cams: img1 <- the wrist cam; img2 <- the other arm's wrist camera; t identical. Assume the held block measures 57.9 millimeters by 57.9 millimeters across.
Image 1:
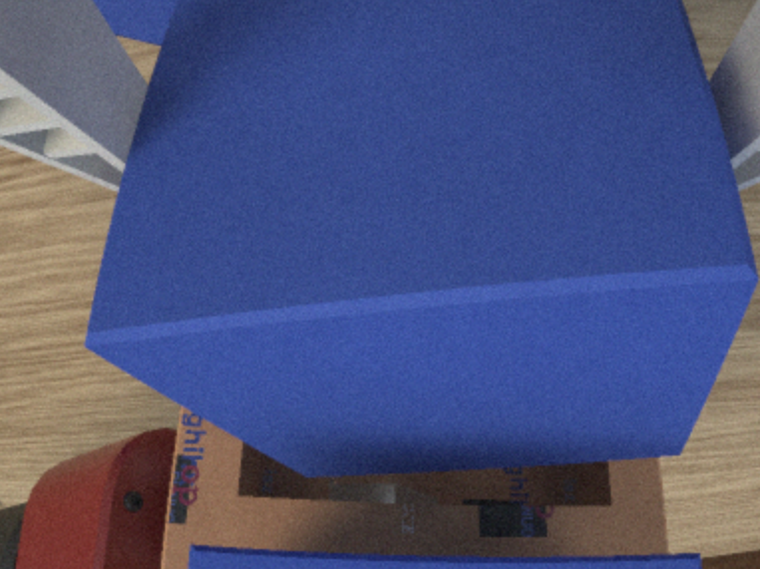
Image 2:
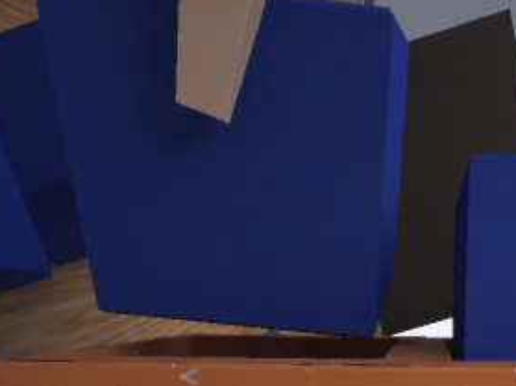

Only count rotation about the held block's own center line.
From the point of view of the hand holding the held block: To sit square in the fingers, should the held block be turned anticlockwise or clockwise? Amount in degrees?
0 degrees
